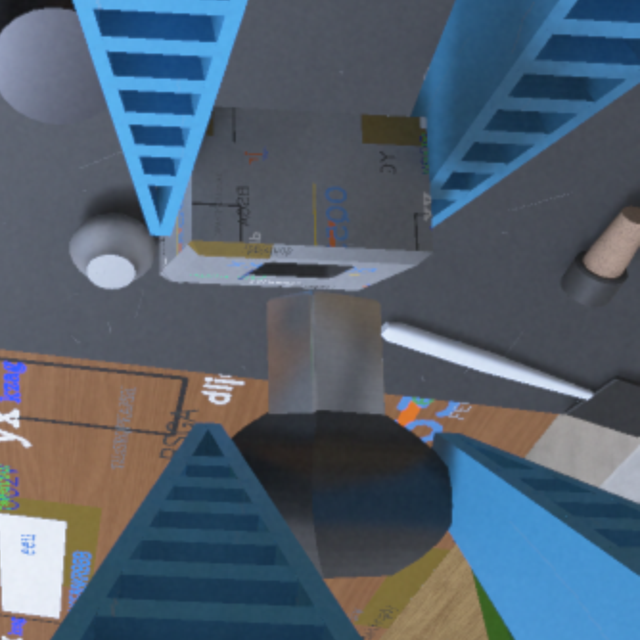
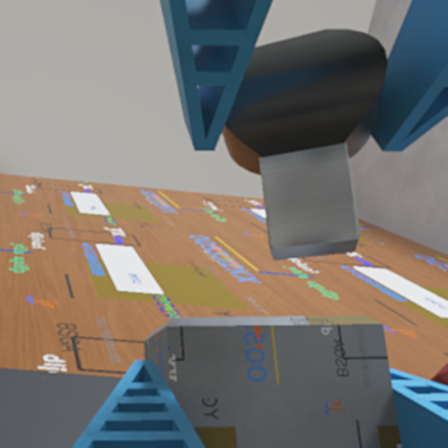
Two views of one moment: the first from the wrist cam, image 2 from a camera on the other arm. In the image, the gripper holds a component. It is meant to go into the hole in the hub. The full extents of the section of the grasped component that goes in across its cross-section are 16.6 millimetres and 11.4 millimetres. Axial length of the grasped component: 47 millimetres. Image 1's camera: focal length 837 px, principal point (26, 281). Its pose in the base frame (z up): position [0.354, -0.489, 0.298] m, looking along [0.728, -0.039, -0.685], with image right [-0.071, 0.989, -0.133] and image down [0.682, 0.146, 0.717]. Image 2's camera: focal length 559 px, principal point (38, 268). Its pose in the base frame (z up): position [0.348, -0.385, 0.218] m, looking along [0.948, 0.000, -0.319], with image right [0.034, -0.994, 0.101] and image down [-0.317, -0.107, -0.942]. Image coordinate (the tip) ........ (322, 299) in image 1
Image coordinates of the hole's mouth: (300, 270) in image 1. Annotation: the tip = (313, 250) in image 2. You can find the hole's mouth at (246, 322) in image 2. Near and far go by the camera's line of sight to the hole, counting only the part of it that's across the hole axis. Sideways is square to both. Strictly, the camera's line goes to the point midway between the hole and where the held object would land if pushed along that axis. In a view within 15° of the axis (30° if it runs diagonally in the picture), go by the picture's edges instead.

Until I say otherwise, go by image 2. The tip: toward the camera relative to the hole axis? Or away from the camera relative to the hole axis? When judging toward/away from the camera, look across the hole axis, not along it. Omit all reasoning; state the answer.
Toward

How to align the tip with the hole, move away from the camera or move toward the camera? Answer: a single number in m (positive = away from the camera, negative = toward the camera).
0.023

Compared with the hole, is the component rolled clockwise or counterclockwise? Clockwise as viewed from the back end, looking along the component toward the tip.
Clockwise

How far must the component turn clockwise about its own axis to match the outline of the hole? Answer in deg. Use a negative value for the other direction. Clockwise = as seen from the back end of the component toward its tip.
-24.0

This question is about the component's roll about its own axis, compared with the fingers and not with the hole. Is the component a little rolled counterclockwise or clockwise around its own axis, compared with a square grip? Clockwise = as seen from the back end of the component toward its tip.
Clockwise

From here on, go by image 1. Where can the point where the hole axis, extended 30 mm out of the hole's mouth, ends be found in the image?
(303, 412)

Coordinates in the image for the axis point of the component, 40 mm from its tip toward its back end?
(329, 531)

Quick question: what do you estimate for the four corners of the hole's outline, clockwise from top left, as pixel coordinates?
(246, 275), (266, 261), (357, 265), (331, 278)

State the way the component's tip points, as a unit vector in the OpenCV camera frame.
[0.04, -0.98, 0.19]

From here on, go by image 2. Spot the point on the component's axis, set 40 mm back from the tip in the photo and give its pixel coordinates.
(291, 78)

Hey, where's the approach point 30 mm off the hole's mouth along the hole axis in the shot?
(235, 209)

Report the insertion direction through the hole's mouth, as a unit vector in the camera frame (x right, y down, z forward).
[0.01, 0.97, -0.23]

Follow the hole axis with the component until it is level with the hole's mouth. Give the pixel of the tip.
(320, 304)

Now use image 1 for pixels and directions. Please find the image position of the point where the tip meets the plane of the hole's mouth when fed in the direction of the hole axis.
(321, 238)

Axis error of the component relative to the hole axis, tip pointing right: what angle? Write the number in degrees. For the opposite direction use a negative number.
0.0

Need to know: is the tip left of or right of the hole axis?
Right
